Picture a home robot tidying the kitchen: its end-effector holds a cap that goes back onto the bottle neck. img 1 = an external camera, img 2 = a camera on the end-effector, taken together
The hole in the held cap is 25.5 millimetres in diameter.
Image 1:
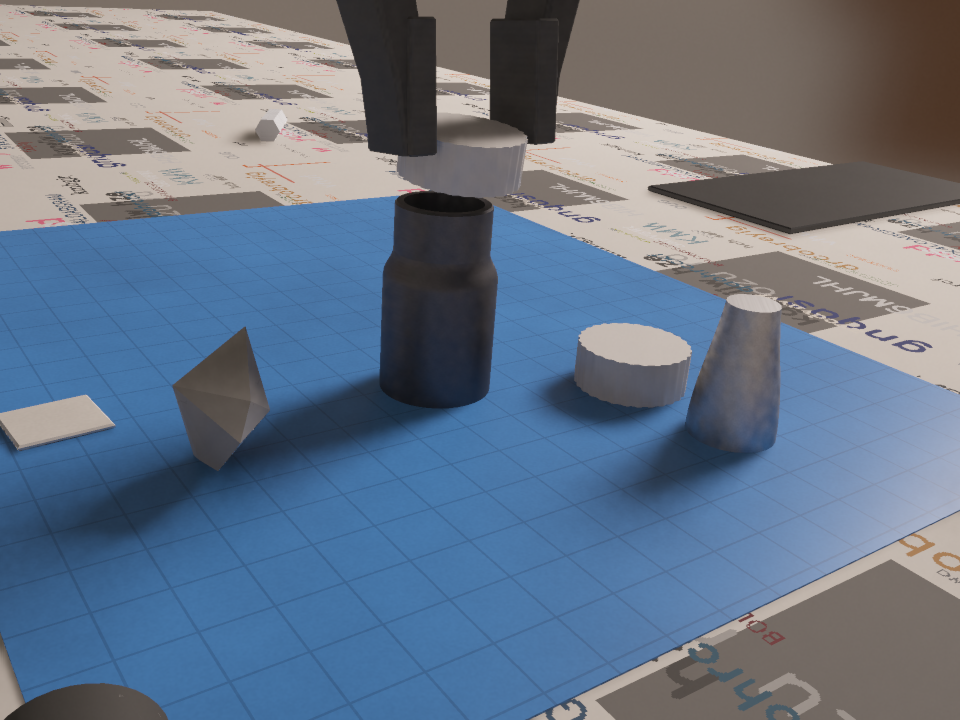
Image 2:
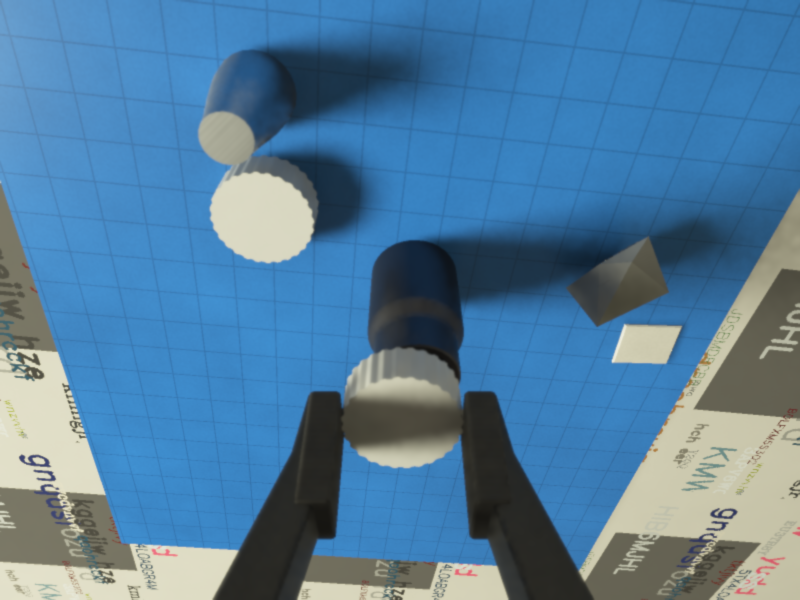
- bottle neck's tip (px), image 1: (444, 201)
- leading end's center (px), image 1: (458, 176)
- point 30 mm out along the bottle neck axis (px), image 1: (451, 73)
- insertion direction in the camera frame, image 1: [-0.07, 0.92, 0.38]
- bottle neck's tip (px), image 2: (416, 378)
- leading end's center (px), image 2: (402, 393)
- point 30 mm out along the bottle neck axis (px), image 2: (419, 471)
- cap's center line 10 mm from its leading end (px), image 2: (402, 420)
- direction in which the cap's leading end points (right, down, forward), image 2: [0.01, -0.52, 0.86]
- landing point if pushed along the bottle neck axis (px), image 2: (402, 378)
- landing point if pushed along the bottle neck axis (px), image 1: (457, 200)
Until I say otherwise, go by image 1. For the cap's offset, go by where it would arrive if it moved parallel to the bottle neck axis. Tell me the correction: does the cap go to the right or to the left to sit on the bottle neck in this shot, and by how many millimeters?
To the left, 3.0 millimeters
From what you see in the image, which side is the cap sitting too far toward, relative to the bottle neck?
The right
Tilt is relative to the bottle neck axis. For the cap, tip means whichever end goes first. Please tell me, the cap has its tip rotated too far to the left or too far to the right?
Too far to the left.
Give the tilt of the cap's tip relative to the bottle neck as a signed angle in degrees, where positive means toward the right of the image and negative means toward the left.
-4.0°
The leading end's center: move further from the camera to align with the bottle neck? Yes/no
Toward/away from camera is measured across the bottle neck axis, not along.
no
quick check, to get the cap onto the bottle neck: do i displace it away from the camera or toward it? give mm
toward the camera, 2.5 mm
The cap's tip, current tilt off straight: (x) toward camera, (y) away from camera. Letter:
y
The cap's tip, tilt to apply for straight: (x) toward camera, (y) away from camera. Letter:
x
